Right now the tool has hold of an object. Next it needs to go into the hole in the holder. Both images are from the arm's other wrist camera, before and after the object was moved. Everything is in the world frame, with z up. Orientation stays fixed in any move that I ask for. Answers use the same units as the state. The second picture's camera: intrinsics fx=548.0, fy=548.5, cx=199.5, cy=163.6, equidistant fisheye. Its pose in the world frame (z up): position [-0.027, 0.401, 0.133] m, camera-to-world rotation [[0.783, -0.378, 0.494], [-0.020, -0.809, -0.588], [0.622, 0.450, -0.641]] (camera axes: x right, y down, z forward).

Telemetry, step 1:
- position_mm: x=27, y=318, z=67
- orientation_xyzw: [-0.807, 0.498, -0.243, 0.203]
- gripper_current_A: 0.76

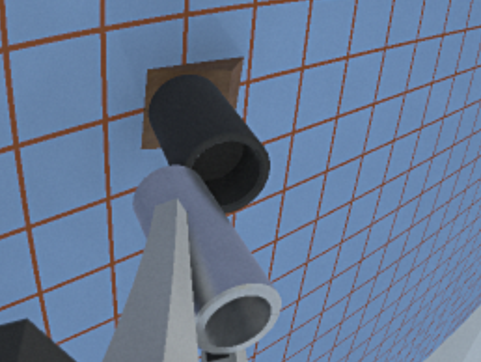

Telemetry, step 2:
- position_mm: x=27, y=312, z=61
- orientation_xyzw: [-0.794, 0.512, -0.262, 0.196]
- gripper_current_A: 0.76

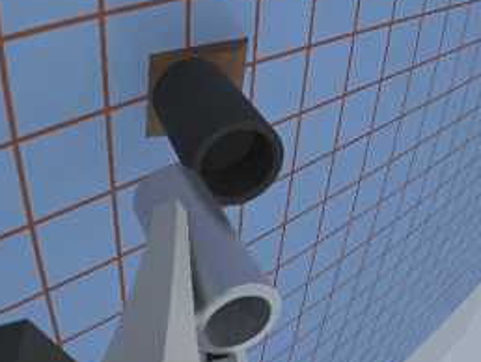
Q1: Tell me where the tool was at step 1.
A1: x=27, y=318, z=67
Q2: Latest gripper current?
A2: 0.76 A
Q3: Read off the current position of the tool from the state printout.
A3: x=27, y=312, z=61
